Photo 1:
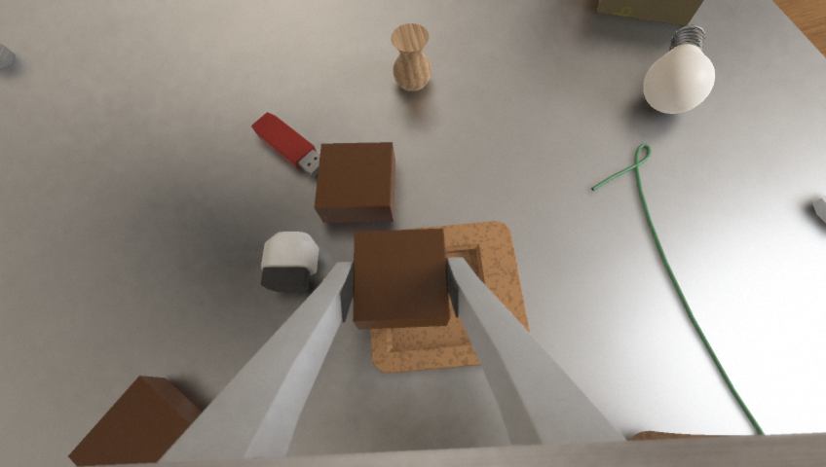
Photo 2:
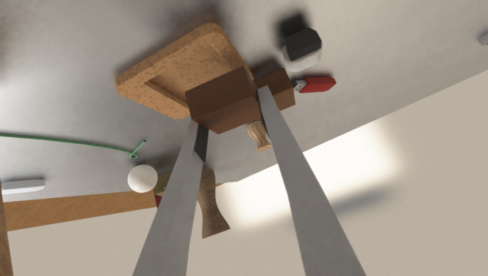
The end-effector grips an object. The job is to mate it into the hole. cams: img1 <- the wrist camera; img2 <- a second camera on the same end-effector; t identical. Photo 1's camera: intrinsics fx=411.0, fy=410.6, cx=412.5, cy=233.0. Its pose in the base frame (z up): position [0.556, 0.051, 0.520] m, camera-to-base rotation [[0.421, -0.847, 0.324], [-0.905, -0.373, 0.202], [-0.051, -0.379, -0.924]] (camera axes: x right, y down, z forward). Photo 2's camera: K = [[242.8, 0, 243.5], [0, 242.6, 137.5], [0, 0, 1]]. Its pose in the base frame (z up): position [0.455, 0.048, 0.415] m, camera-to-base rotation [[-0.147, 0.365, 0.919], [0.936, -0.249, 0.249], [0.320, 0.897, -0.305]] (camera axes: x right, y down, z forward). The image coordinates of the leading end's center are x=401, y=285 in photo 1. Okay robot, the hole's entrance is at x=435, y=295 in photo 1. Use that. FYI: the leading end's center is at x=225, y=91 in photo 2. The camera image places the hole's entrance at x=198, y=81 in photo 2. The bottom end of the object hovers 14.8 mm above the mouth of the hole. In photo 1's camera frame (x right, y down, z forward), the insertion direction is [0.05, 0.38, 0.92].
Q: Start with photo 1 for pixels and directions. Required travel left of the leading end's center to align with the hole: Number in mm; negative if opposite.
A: -16
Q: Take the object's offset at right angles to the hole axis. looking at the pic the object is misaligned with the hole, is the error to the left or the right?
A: to the left
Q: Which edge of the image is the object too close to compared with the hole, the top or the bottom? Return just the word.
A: top
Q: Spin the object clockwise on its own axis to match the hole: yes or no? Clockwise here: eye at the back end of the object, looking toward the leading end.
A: No
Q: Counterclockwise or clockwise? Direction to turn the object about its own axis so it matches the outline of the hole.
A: Counterclockwise
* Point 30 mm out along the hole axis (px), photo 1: x=435, y=279
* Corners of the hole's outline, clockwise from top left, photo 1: x=385, y=255, x=475, y=247, x=489, y=339, x=391, y=348
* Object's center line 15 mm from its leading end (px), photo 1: x=400, y=275
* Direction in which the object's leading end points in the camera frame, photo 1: [0.00, 0.39, 0.92]
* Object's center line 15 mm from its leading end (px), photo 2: x=231, y=110
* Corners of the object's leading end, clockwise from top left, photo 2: x=185, y=91, x=242, y=65, x=258, y=91, x=212, y=110
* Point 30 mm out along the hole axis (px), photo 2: x=210, y=119
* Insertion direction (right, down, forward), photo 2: [-0.32, -0.90, 0.30]
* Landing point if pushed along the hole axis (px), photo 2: x=219, y=73
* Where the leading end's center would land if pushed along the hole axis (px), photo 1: x=403, y=292
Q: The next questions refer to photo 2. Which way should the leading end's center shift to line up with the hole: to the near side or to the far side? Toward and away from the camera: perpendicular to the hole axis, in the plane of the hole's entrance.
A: Far side
